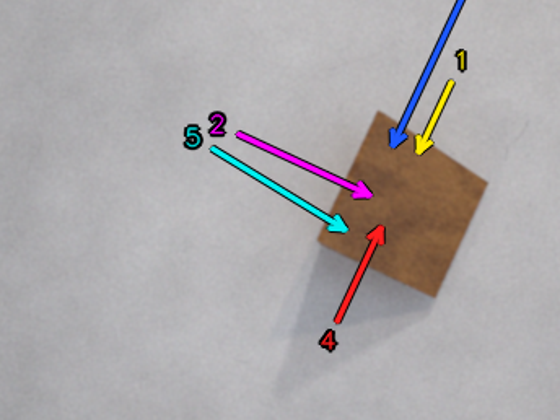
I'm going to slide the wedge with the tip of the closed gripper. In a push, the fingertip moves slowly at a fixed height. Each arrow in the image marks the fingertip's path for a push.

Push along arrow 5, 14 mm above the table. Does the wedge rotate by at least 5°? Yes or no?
Yes
